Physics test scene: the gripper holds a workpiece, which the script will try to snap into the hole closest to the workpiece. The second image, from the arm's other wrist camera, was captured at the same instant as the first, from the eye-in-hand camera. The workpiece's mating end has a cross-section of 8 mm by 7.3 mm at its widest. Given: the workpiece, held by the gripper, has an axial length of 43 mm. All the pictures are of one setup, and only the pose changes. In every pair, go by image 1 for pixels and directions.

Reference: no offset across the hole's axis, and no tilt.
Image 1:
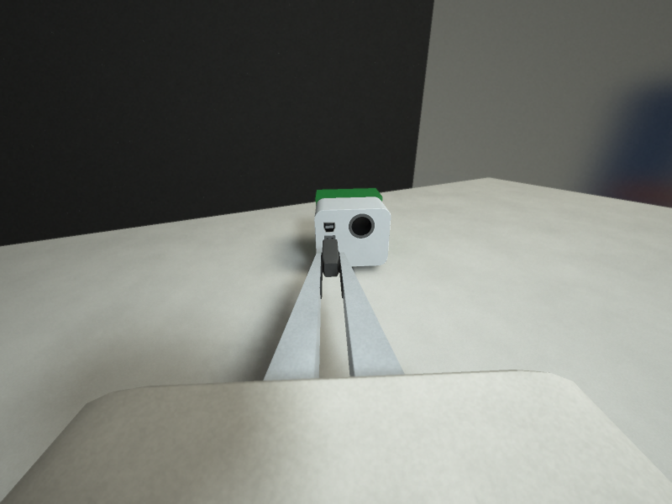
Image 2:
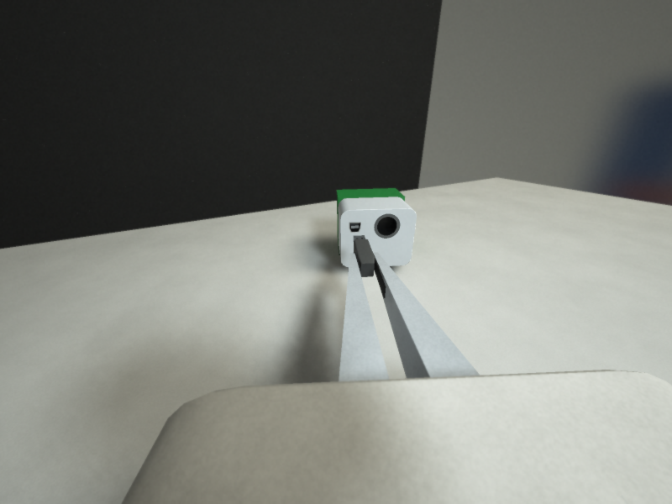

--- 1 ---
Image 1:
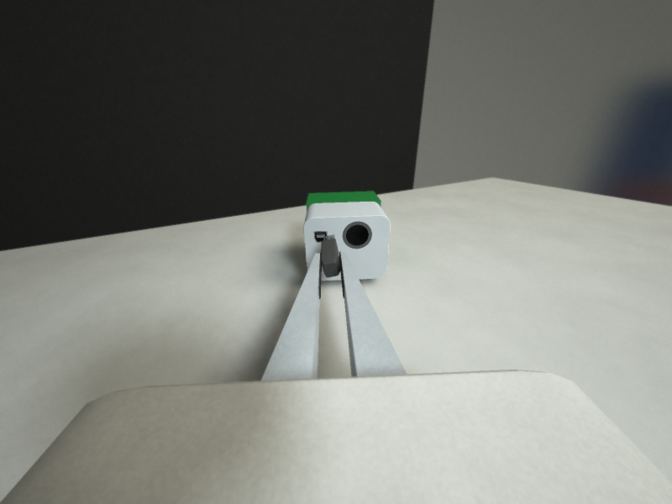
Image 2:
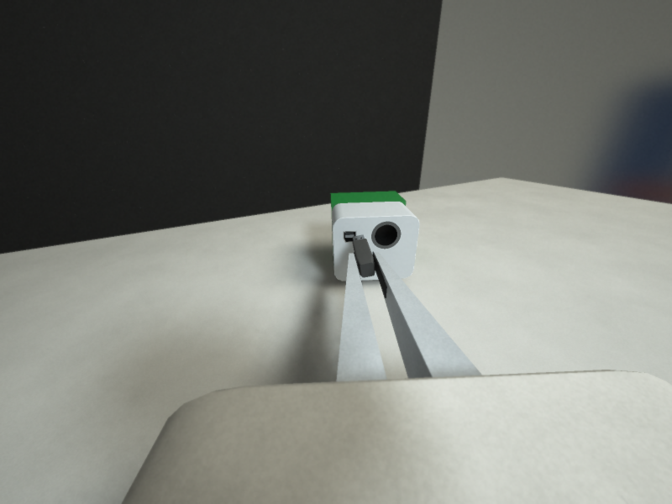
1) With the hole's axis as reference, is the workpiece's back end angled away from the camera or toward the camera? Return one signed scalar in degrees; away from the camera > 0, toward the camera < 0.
0
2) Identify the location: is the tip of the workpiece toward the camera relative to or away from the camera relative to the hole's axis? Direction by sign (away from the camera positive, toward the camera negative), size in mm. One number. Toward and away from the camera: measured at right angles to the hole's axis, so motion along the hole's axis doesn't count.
+2.3
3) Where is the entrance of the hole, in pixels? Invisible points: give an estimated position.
(320, 236)
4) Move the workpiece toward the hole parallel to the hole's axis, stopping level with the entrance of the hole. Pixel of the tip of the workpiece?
(329, 239)
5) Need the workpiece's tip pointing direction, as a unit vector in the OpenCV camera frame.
[-0.04, -0.45, 0.89]

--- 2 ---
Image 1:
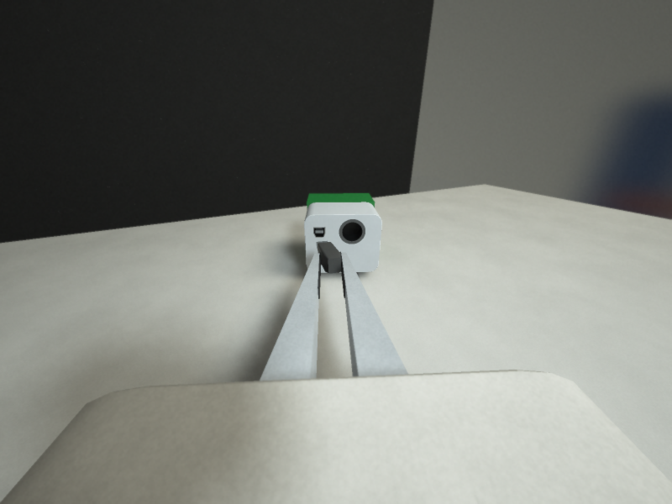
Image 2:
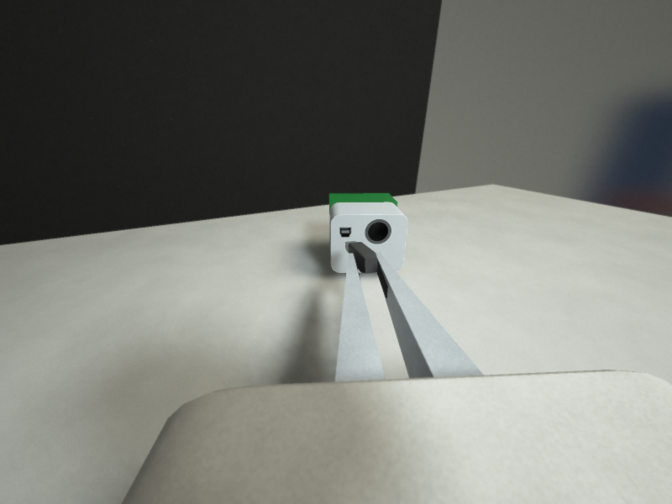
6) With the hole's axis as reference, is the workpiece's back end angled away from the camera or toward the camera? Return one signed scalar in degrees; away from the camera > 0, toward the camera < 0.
-10
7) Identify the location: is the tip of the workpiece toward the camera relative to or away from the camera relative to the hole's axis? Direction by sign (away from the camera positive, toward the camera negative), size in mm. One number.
+2.2
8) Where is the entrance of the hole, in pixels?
(319, 232)
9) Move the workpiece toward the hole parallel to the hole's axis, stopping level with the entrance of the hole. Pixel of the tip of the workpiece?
(322, 235)
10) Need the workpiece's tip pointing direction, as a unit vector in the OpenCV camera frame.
[-0.22, -0.28, 0.93]
